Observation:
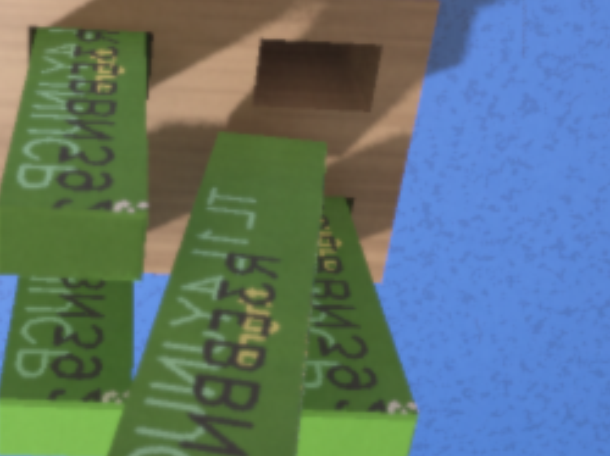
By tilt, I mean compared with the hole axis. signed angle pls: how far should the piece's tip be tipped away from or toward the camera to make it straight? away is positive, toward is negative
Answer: -8°
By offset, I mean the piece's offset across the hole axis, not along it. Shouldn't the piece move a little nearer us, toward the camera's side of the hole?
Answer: Yes
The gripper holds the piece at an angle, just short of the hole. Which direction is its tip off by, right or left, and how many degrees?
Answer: Right, 12 degrees
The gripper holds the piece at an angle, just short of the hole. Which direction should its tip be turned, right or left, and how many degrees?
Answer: Left, 12 degrees
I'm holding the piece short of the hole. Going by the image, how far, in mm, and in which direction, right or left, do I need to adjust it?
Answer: 11.0 mm, right
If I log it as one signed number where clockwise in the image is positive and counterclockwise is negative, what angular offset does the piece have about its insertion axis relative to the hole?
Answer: -4°
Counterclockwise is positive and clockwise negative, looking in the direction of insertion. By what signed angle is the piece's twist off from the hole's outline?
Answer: +4°
